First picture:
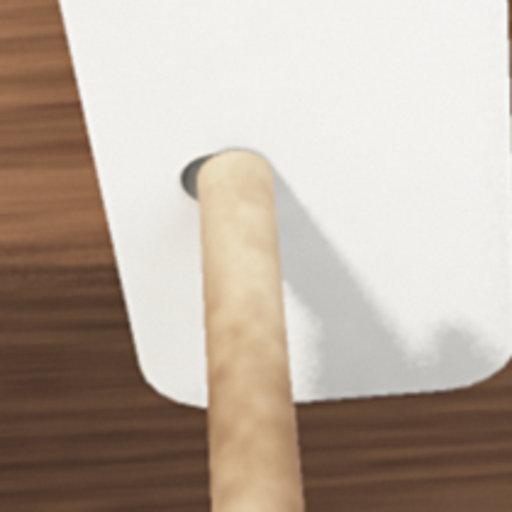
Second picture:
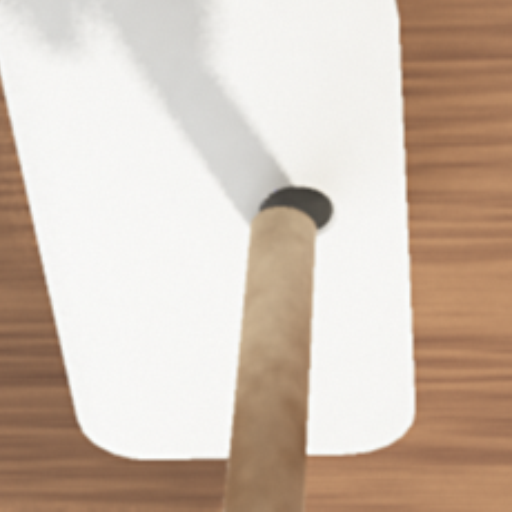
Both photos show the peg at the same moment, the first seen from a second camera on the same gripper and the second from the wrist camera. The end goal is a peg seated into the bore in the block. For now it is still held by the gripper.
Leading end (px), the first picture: [234, 173]
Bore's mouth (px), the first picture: [219, 183]
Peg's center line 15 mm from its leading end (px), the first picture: [248, 367]
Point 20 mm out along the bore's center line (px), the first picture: [213, 451]
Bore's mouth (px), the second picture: [298, 213]
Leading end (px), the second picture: [283, 227]
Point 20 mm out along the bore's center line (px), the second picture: [303, 457]
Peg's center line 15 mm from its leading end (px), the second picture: [271, 402]
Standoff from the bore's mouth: 0.3 mm
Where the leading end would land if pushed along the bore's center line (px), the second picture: [283, 224]
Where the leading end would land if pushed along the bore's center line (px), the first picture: [235, 170]
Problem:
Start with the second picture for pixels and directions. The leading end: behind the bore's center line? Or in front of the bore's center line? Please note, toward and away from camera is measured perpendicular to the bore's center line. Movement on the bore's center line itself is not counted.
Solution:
Behind
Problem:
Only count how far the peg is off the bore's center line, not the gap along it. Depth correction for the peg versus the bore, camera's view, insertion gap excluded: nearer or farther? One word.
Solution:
nearer
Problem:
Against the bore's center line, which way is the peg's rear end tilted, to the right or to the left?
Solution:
Left
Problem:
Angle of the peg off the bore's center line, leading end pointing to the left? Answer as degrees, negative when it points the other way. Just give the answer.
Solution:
-4
